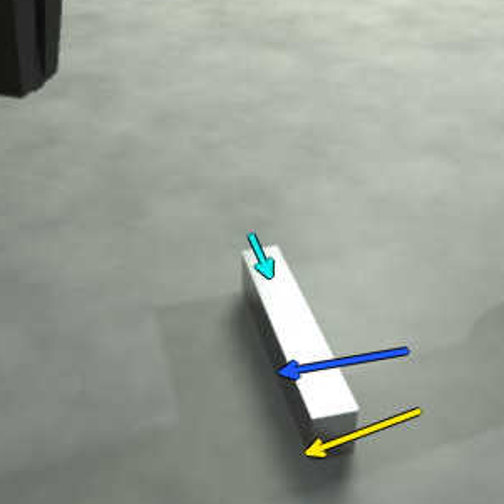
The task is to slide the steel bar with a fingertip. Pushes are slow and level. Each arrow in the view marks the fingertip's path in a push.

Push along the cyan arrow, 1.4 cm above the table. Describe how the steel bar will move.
It slides along with almost no turn.
